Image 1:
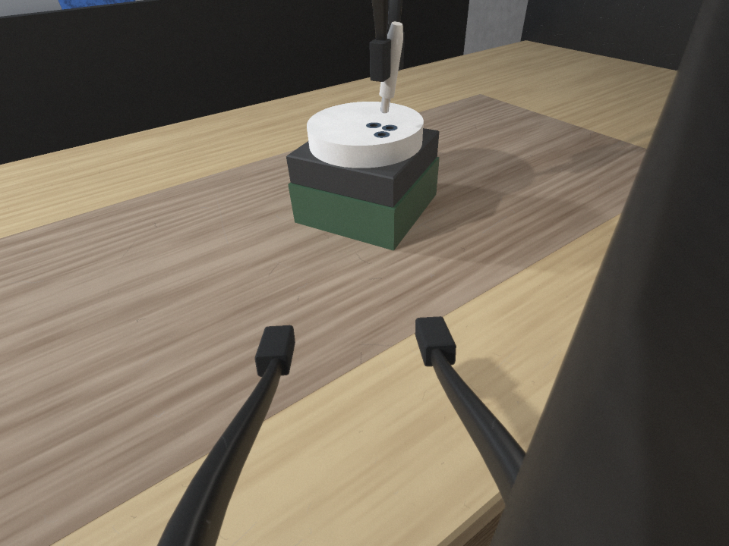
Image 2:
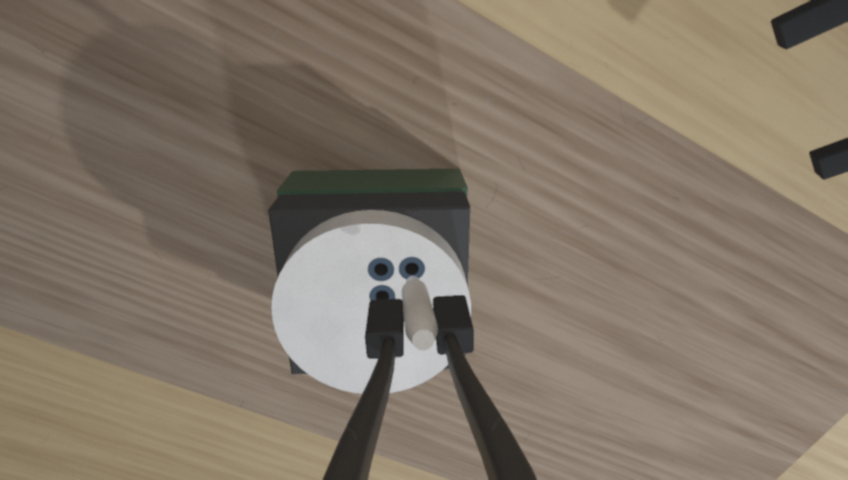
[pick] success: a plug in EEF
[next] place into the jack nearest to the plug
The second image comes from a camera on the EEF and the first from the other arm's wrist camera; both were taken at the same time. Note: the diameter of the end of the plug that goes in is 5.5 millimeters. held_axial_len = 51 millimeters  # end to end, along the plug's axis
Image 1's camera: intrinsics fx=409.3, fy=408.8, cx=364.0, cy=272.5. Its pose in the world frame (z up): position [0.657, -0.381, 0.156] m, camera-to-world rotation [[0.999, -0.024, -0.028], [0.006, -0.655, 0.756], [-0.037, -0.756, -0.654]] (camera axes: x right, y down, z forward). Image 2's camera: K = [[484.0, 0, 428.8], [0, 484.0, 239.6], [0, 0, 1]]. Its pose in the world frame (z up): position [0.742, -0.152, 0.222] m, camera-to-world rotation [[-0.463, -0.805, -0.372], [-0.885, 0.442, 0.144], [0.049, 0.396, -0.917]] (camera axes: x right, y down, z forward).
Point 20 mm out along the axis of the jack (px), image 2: (412, 293)
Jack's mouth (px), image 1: (381, 134)
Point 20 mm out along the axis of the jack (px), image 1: (381, 104)
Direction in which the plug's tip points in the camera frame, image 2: [-0.09, -0.22, 0.97]
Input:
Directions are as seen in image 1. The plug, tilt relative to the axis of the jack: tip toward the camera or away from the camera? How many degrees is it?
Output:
7 deg away
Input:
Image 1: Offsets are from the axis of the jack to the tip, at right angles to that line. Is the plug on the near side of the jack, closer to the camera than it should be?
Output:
Yes
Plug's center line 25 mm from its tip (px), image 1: (390, 72)
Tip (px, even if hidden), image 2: (412, 282)
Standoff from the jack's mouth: 15.3 mm
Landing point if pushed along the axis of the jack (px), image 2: (412, 264)
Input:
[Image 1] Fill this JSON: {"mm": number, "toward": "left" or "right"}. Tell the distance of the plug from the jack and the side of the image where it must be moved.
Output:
{"mm": 1.7, "toward": "left"}
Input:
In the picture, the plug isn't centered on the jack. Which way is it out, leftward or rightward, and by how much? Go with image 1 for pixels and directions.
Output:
Rightward, 1.7 mm
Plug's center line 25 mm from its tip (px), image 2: (417, 306)
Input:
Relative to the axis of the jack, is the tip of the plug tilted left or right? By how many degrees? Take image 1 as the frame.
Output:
8 deg left
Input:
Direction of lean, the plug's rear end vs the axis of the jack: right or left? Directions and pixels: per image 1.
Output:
Right
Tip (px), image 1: (384, 111)
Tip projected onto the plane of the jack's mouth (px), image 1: (384, 135)
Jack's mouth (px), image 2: (411, 268)
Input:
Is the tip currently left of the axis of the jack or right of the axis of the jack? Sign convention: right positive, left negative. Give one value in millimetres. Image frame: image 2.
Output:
+0.2
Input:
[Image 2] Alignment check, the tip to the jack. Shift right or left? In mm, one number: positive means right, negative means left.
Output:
-0.2
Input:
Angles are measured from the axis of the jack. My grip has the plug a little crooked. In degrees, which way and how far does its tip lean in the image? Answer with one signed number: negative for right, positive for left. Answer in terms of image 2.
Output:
3°
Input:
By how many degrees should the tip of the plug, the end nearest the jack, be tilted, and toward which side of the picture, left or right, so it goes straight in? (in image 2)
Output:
3° to the right
